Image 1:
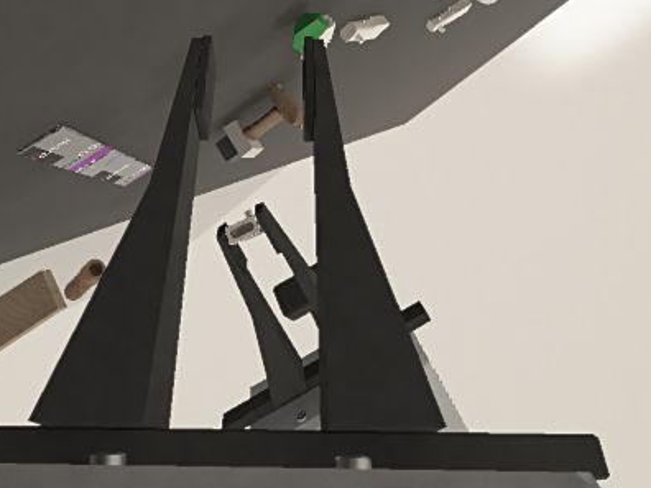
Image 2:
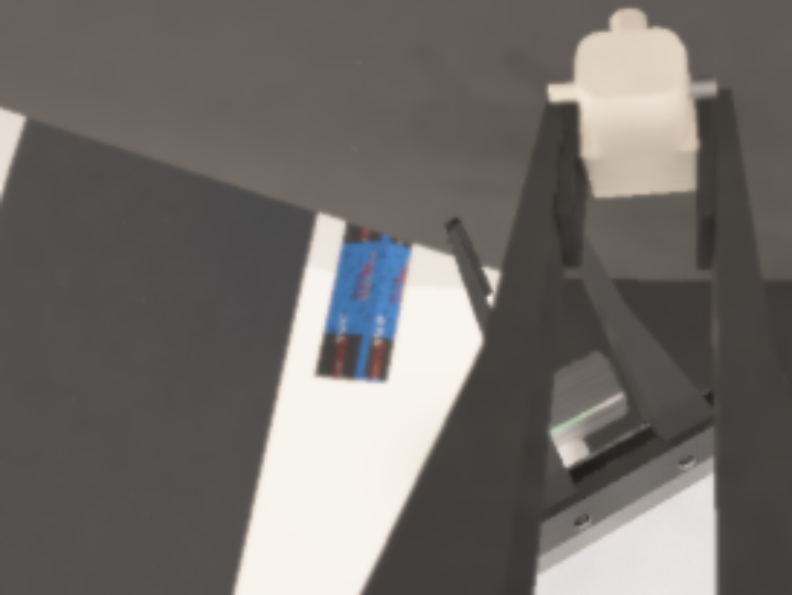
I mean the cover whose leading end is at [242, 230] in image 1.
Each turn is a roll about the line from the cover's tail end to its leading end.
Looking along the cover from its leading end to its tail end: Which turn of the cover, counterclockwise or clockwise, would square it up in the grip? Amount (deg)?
counterclockwise, 5 degrees
